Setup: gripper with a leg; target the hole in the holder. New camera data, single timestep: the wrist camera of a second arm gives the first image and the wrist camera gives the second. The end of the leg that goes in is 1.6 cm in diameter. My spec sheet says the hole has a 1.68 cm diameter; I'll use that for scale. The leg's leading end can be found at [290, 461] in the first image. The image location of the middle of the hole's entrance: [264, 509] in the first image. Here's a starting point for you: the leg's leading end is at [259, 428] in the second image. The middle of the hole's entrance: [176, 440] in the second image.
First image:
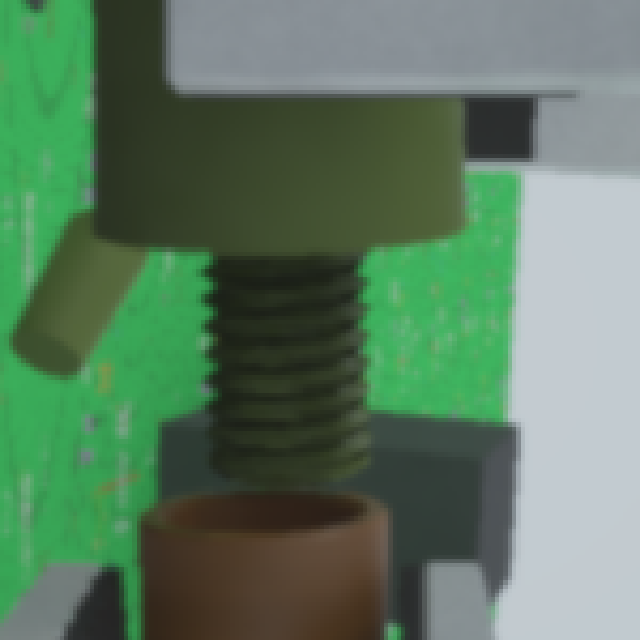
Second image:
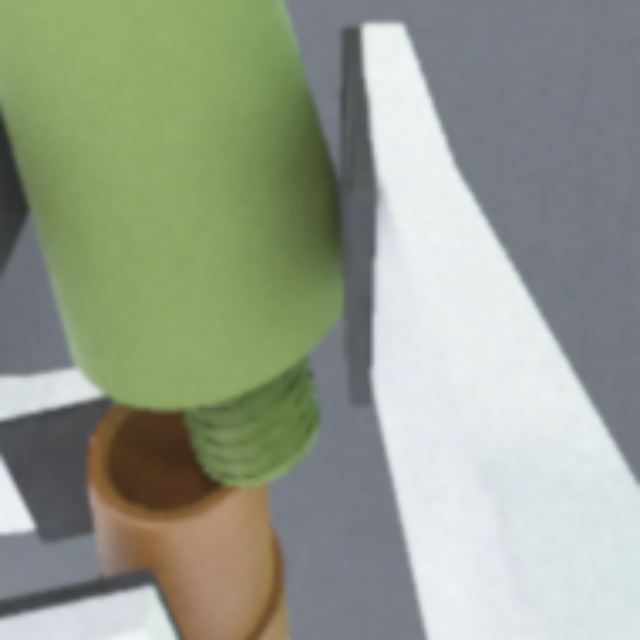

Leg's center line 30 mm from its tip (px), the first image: [281, 145]
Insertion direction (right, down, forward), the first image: [0.00, 1.00, 0.07]
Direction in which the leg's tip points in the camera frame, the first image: [0.00, 0.97, 0.23]
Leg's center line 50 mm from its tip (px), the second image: [154, 75]
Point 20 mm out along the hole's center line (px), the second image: [161, 310]
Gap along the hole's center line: 2 mm
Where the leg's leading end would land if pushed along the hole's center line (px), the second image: [260, 444]
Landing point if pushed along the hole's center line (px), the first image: [290, 486]
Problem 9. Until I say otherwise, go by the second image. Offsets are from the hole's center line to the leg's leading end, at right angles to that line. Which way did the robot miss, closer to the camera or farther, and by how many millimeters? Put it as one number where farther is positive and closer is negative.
-3 mm
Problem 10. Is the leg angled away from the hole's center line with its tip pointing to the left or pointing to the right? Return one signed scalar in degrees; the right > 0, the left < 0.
9
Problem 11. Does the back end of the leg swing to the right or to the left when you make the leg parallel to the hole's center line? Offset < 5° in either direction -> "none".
Right
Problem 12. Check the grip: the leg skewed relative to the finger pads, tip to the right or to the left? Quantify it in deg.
Right, 12°
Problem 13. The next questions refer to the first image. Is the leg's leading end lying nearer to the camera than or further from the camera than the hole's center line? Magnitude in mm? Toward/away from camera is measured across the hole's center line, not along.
Further, 10 mm
